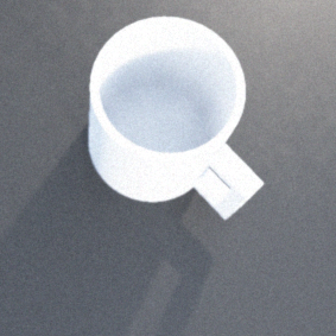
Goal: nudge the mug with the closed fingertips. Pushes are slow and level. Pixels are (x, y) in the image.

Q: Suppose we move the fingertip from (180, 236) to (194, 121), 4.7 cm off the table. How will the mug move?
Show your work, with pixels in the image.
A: In the image, it goes mostly up.
The center of mass is at (164, 128). Projected to the push's height, it's at (167, 121).
The push's line passes right of the center of mass.
Pushing up, right of the center of mass, turns it counterclockwise.
Answer: It slides, and turns counterclockwise by about 20° (seen from above).
